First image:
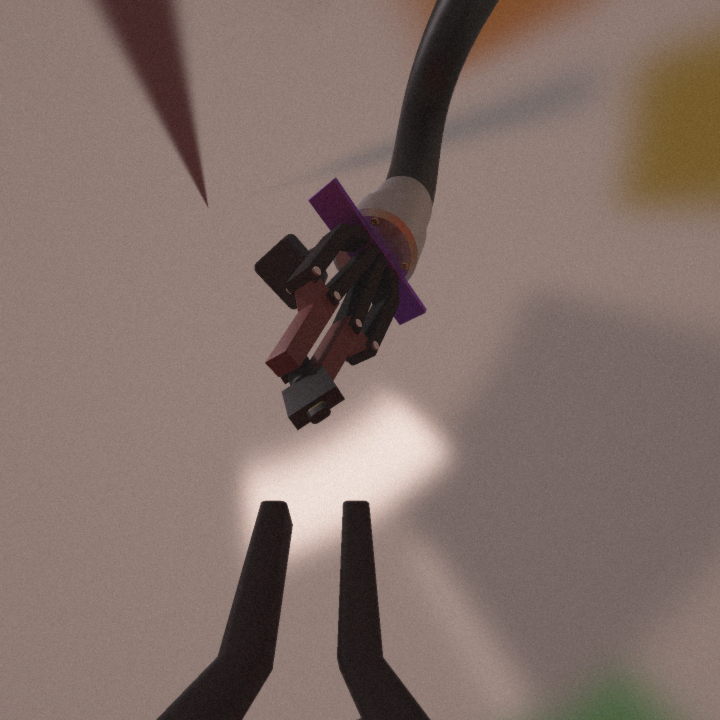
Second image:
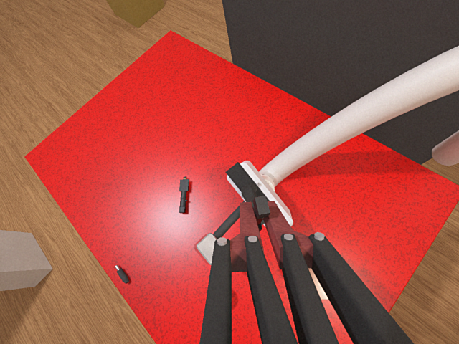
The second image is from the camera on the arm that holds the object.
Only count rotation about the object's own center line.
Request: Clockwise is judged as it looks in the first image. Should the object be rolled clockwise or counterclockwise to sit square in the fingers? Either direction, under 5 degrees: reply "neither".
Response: Counterclockwise
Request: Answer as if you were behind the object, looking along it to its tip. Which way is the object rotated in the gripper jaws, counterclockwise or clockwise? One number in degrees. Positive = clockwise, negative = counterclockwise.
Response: -8.0
